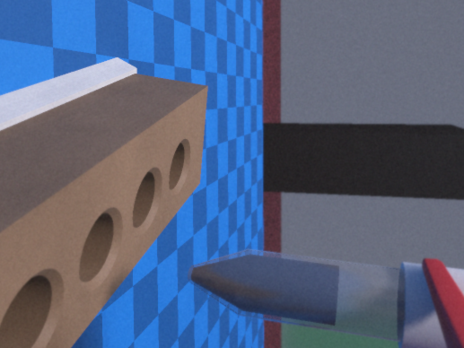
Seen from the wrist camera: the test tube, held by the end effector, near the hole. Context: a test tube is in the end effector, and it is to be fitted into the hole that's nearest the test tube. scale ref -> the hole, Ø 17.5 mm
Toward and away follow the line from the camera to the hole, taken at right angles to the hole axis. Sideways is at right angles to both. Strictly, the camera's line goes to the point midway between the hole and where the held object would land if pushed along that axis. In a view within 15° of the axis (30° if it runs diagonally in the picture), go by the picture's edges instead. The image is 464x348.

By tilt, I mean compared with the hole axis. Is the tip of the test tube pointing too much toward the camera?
No
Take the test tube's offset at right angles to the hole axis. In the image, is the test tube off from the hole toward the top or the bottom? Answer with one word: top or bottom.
bottom
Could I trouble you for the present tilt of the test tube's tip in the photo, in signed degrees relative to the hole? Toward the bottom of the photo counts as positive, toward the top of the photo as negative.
+4.7°
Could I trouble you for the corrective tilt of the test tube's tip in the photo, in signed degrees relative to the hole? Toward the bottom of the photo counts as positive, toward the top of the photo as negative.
-4.7°
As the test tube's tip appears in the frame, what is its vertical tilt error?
Tip tilted down
